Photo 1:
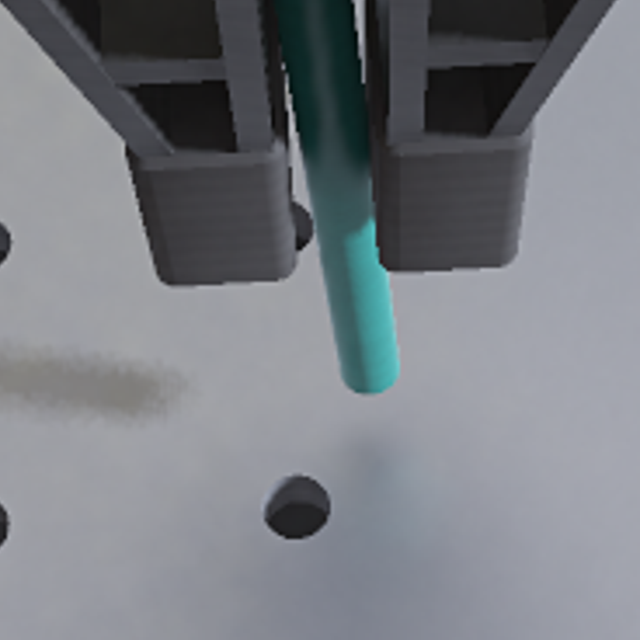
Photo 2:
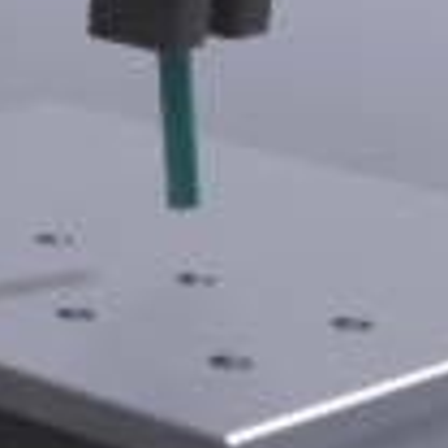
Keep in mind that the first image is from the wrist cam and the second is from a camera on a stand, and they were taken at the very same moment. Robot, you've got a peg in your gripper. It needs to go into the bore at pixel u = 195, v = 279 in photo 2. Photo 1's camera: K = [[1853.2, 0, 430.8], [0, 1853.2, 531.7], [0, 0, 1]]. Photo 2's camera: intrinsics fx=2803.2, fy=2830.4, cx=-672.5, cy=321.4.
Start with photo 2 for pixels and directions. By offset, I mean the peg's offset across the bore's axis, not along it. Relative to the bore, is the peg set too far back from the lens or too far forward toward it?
Too far back from the lens, 10 mm.
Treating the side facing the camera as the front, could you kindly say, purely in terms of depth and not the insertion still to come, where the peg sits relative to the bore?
Behind it
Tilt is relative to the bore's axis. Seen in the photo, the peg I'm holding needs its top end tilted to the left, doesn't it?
No
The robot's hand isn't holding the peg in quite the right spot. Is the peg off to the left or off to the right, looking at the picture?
It's off to the left.
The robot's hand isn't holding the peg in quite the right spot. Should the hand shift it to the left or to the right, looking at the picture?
It should shift it to the right.
